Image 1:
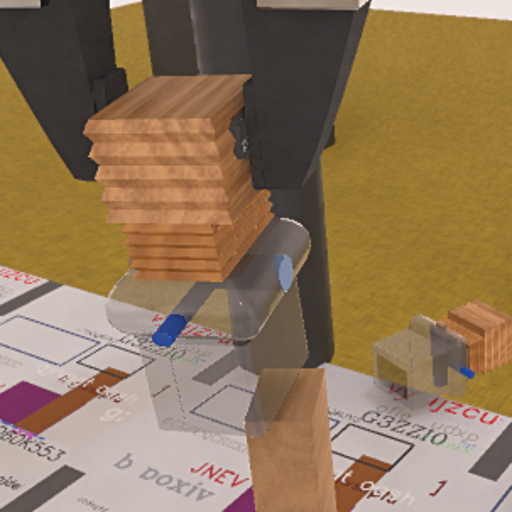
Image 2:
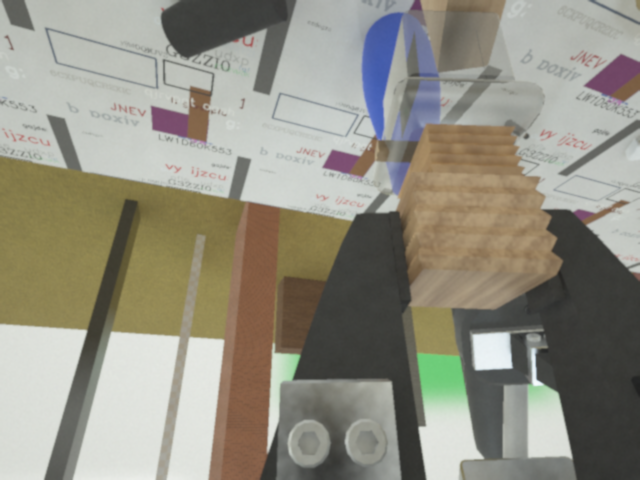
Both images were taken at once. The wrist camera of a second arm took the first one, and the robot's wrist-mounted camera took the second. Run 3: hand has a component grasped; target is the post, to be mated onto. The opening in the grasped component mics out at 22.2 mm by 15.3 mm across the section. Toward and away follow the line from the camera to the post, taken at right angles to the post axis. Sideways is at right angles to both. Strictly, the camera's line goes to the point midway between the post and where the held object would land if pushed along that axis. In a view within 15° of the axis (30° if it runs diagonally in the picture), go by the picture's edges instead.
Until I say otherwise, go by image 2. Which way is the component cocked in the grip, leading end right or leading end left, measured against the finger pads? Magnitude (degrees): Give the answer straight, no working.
right, 3°
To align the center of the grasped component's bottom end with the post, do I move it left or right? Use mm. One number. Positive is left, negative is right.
-10.3
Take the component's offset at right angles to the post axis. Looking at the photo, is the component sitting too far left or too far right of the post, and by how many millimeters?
Too far left, 10.3 mm
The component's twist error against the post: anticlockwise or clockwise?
The twist error is clockwise.
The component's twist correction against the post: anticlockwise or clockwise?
The twist correction is anticlockwise.
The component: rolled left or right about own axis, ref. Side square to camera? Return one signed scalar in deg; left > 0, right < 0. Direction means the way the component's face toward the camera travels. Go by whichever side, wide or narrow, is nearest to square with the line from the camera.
-22
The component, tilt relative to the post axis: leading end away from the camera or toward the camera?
toward
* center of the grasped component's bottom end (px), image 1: [237, 390]
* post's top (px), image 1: [286, 393]
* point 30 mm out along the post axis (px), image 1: [273, 268]
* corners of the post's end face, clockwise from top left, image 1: [262, 368], [325, 368], [311, 421], [243, 422]
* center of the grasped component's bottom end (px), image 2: [433, 64]
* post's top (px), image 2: [469, 34]
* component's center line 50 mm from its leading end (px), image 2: [455, 226]
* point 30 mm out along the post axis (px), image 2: [495, 116]
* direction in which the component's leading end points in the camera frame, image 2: [0.04, -0.91, 0.42]
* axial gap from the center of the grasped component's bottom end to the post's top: 3.9 mm
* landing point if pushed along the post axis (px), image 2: [431, 55]
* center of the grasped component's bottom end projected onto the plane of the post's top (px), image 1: [239, 405]
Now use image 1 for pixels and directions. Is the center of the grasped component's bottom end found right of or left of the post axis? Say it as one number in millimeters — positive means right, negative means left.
-10.1
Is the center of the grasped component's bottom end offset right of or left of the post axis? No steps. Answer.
left
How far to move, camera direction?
2.1 mm away from the camera.
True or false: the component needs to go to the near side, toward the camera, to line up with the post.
False
